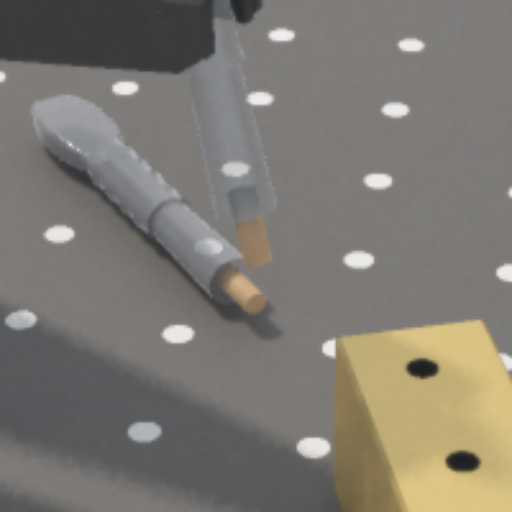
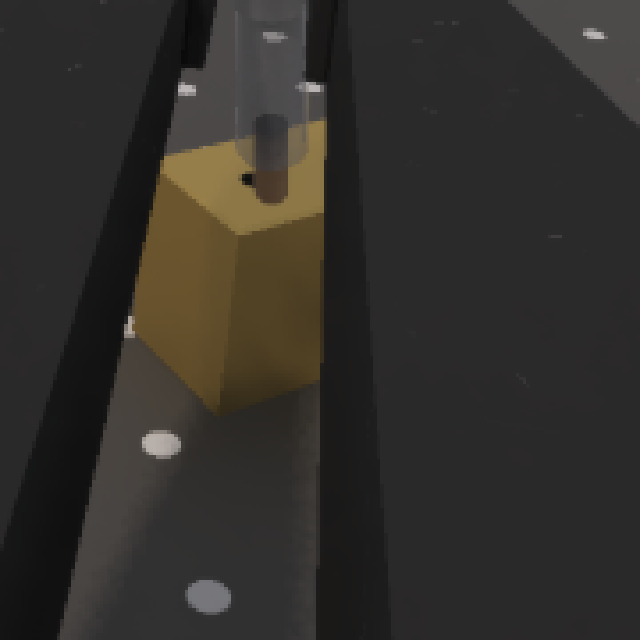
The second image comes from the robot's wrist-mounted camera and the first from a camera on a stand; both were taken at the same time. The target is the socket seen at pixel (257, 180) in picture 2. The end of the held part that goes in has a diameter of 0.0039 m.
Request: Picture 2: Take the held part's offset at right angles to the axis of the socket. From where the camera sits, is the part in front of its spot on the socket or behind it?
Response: in front
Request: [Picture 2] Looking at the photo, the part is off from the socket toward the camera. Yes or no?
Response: Yes
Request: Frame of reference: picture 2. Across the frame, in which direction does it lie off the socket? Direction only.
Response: right
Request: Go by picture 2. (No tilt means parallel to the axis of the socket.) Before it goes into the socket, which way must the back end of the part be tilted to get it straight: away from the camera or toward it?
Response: The back end must be tilted 16° away from the camera.
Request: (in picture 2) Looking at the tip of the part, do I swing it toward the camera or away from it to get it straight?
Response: Toward
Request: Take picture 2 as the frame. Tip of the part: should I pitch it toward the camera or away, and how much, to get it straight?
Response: Toward, 16°
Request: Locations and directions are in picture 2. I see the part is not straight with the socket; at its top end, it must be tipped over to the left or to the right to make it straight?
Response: It must be tipped to the right.
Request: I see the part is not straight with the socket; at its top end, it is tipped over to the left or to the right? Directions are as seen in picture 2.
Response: It is tipped to the left.
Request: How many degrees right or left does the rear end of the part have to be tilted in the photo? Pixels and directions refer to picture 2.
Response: 5° right.
